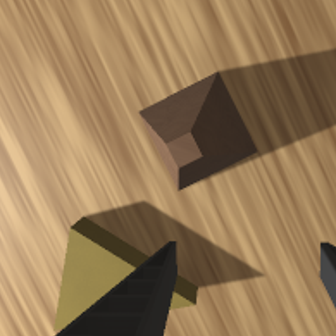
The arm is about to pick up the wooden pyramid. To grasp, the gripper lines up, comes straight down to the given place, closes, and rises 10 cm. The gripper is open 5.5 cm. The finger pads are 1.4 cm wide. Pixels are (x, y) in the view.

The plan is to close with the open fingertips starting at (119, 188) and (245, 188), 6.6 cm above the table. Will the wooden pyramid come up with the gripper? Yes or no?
No
